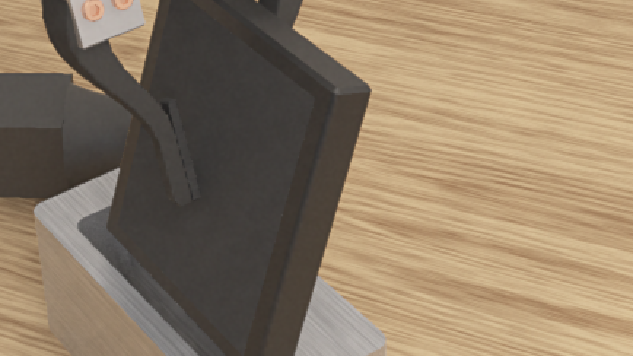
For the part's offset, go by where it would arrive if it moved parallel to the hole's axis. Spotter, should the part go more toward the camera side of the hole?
No
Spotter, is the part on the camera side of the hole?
Yes
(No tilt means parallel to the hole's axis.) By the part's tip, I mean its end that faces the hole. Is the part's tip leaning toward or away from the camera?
It's leaning toward the camera.
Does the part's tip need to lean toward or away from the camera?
It needs to lean away from the camera.
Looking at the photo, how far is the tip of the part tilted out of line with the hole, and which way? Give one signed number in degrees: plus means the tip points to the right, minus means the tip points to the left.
-16°
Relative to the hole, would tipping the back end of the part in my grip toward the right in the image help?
No
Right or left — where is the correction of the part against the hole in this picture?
Left
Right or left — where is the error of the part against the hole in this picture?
Right
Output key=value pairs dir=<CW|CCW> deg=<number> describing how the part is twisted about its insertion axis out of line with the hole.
dir=CW deg=2
